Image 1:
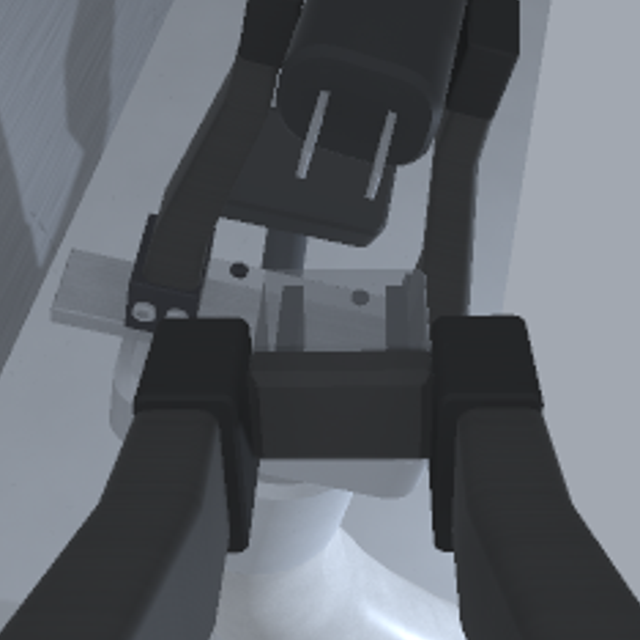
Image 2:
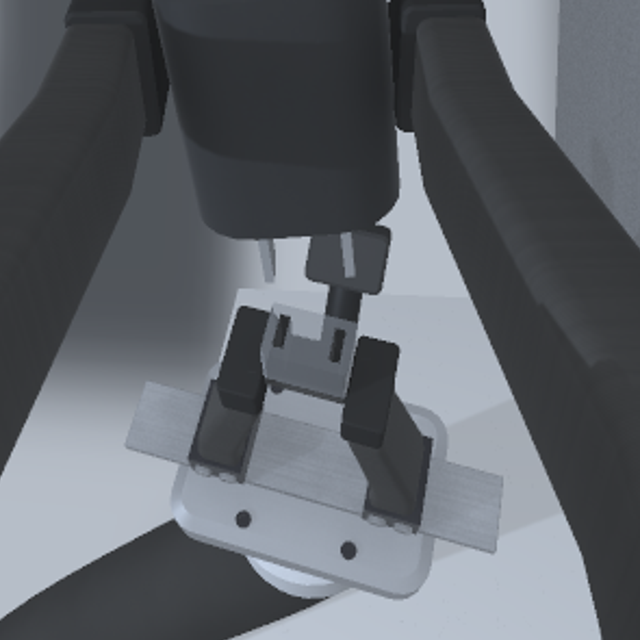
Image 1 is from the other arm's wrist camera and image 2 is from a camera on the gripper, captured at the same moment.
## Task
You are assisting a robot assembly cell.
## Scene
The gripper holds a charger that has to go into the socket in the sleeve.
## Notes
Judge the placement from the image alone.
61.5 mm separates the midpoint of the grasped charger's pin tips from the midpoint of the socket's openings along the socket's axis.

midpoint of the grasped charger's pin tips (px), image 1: [338, 177]
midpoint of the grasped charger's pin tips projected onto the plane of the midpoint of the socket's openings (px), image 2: [311, 379]
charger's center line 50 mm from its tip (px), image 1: [387, 3]
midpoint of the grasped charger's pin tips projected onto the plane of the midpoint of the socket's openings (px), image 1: [326, 368]
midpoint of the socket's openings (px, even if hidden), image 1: [345, 311]
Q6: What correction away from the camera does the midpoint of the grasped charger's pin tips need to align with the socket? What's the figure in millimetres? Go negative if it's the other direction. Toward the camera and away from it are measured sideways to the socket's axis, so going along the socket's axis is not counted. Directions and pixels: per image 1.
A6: -8.4
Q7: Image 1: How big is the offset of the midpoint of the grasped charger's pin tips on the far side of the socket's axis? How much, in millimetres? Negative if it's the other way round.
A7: 8.4
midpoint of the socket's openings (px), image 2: [309, 338]
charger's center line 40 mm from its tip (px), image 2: [280, 59]
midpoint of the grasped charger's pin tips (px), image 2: [310, 266]
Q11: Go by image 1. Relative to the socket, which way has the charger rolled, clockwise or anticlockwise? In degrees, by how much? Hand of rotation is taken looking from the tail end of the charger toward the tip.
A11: anticlockwise, 15.5°
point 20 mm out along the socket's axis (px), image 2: [308, 305]
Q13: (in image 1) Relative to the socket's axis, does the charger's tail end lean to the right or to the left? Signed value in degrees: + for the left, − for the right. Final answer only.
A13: -9.0
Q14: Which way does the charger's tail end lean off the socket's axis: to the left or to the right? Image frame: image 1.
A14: right
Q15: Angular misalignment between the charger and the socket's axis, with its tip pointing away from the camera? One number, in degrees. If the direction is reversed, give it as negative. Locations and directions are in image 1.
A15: 20.6
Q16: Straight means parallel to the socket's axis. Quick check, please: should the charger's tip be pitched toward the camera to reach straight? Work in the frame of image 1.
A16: Yes
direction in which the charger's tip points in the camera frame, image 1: [-0.19, 0.81, -0.56]
